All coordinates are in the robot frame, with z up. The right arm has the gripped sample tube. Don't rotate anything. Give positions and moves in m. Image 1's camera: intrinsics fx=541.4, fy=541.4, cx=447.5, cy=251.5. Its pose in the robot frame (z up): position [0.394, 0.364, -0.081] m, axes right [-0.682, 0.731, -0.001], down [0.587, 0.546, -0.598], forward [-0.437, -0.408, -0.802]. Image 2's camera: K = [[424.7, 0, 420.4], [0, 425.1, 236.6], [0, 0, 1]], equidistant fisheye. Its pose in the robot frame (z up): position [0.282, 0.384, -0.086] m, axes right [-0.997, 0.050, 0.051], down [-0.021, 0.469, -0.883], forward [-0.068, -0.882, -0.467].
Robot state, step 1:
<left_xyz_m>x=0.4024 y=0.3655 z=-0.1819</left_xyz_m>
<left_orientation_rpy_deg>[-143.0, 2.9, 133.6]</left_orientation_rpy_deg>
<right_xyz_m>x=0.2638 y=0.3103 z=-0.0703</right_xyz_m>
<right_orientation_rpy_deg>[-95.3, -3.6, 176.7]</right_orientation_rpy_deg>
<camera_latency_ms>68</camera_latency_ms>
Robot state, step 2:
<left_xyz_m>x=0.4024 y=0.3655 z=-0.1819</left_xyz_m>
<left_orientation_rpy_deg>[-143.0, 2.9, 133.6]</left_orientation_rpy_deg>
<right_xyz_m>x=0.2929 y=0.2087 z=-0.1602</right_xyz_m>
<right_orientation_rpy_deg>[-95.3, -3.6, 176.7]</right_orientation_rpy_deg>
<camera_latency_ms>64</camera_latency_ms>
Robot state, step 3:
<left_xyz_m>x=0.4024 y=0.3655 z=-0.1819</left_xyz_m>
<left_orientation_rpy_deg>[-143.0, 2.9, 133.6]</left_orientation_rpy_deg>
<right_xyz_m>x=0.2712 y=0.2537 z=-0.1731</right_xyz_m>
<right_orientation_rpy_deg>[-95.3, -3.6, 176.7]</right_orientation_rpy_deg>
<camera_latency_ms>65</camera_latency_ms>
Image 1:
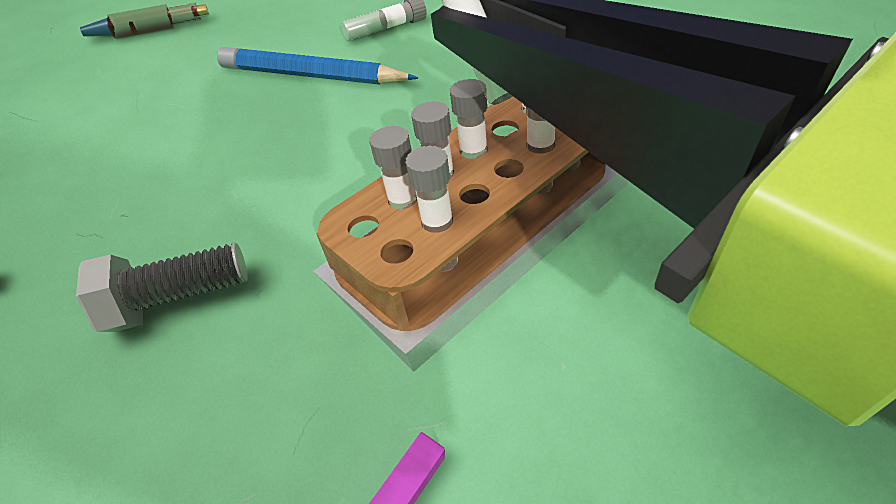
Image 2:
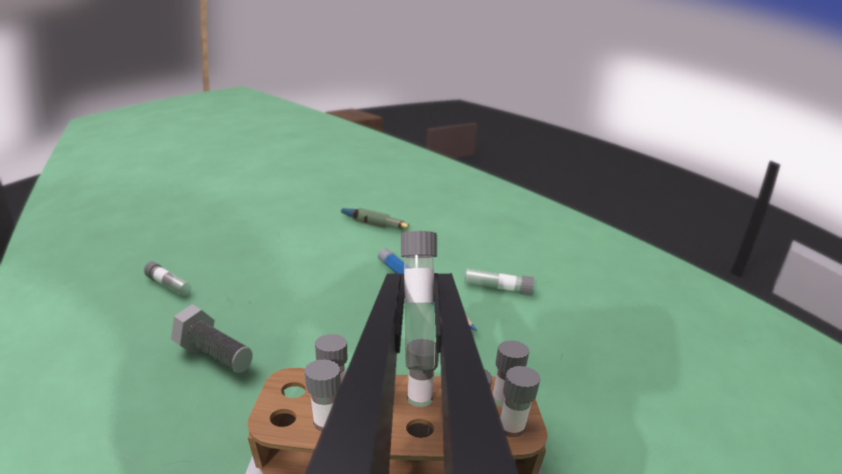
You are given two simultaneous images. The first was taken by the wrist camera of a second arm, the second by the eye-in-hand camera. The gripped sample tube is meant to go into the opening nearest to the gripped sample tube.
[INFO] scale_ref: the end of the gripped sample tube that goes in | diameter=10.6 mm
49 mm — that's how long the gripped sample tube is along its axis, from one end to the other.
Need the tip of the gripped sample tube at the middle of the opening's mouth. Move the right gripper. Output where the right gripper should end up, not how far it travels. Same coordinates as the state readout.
x=0.2700 y=0.2583 z=-0.2037
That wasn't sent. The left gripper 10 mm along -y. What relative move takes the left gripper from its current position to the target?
x=0.0000 y=-0.0100 z=0.0000
